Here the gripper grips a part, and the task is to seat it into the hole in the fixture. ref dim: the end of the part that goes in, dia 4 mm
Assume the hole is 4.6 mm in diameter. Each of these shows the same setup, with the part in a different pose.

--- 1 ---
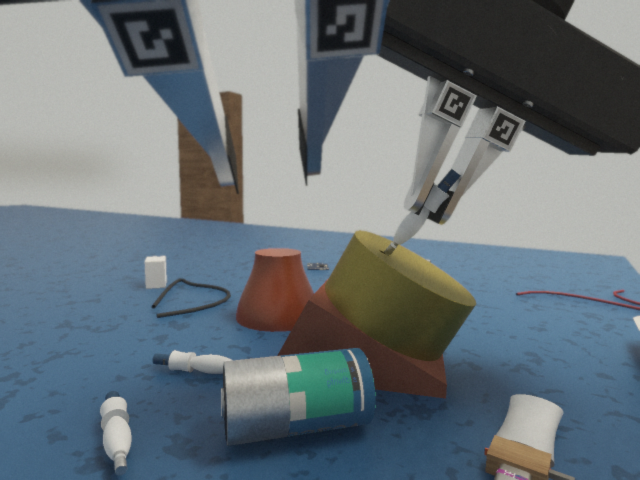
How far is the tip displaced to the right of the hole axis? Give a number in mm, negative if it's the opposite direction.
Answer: +2.3
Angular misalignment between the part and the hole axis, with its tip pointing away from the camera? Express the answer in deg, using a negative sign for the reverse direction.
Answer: +6
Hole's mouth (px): (382, 252)
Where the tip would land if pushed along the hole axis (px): (386, 254)

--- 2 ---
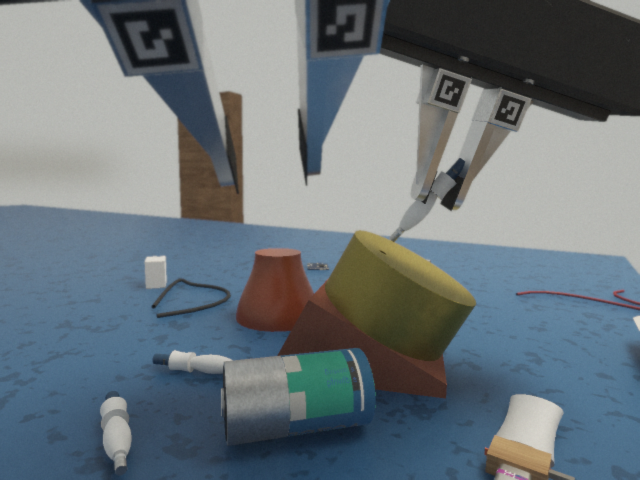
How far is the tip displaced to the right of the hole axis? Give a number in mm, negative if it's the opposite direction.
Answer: +0.8
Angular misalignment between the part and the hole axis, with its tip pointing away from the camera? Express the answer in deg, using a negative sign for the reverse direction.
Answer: -5
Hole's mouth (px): (382, 252)
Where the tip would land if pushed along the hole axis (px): (384, 252)

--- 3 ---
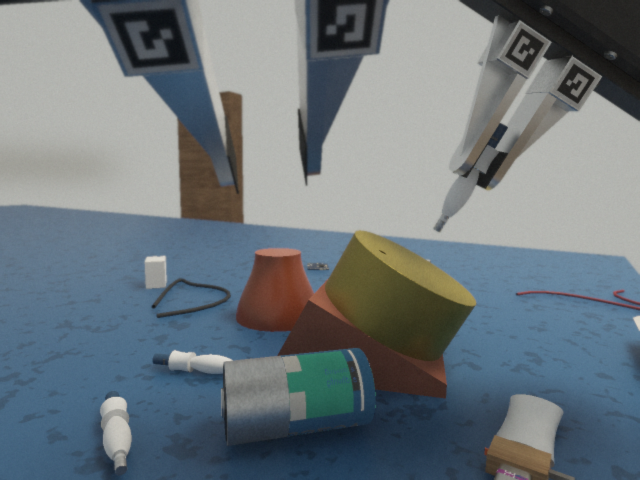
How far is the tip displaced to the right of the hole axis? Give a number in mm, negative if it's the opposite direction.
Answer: +17.9
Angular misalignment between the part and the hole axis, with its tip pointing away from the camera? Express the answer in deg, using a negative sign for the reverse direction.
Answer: 0
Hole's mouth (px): (382, 252)
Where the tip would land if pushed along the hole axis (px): (408, 275)

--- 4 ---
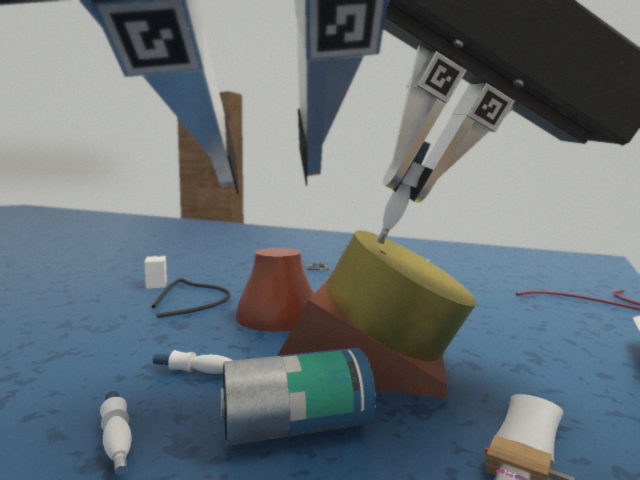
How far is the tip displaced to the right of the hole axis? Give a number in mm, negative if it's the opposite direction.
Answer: -3.8
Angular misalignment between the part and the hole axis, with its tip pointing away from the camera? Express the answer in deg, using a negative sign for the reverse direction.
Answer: +2
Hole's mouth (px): (382, 252)
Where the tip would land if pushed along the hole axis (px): (375, 251)

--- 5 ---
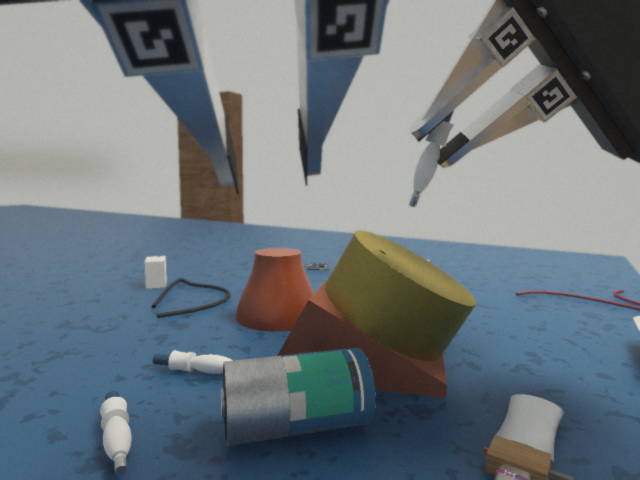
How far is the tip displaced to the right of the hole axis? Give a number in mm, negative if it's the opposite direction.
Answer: +1.0
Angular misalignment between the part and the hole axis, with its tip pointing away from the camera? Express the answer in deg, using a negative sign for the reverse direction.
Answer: +7
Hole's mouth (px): (382, 252)
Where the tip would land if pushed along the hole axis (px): (383, 253)

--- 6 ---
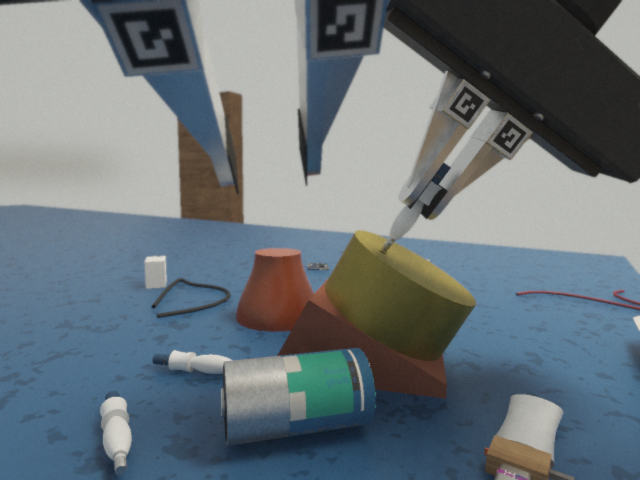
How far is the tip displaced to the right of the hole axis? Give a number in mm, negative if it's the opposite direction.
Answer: -0.1
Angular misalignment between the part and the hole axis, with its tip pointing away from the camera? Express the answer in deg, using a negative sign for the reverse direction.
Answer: +1
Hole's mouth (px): (382, 252)
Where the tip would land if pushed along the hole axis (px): (382, 252)

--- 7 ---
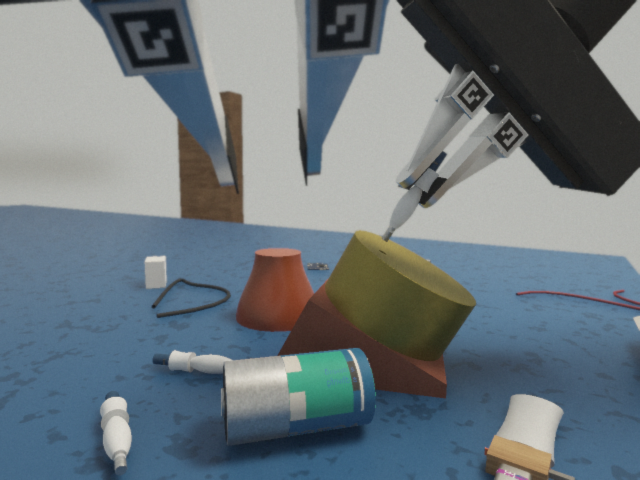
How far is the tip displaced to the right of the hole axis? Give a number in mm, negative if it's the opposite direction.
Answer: -2.7
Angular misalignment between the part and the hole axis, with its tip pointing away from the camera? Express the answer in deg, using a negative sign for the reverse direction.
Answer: -3
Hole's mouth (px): (382, 252)
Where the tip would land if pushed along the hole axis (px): (378, 249)
